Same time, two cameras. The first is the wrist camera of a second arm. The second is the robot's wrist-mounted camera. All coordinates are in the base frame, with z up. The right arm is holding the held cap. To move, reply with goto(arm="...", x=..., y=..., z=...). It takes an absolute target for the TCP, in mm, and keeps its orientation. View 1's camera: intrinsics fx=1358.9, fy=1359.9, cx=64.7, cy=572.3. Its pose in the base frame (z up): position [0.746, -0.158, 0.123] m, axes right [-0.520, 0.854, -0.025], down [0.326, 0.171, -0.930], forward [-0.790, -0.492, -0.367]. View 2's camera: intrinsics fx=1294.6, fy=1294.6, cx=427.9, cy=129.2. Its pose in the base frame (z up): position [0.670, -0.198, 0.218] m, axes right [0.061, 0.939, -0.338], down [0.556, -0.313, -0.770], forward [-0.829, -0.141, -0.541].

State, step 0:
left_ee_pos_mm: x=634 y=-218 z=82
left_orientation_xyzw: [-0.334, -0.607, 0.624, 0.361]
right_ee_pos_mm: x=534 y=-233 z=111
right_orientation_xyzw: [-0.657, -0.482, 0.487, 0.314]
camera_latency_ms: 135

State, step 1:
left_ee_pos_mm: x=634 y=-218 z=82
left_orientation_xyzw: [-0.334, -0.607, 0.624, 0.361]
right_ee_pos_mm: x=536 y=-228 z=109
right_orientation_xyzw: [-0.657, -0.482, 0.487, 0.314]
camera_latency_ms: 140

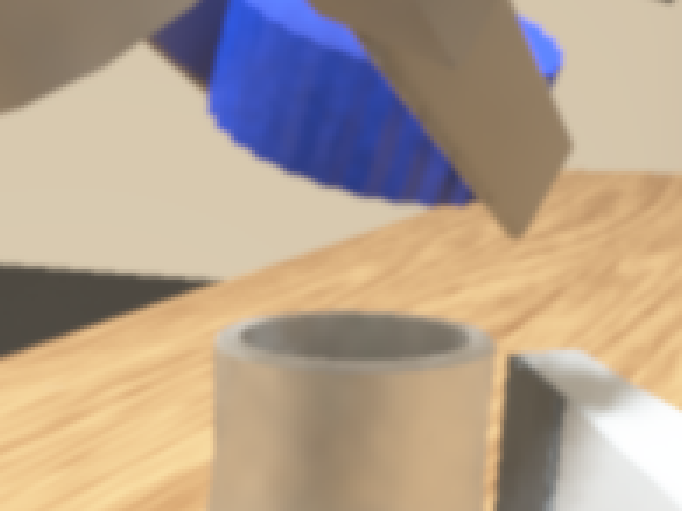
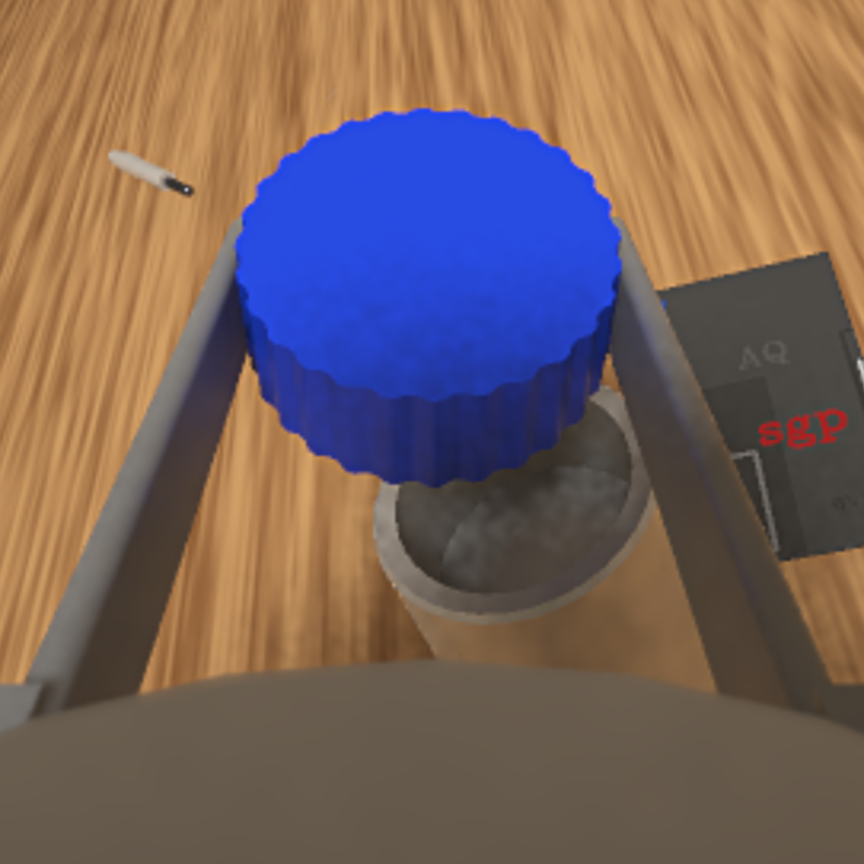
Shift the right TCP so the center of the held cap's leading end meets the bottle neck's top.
goto(arm="right", x=539, y=-226, z=80)
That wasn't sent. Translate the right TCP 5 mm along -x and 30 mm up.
goto(arm="right", x=531, y=-228, z=139)
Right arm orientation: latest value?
[-0.657, -0.482, 0.487, 0.314]
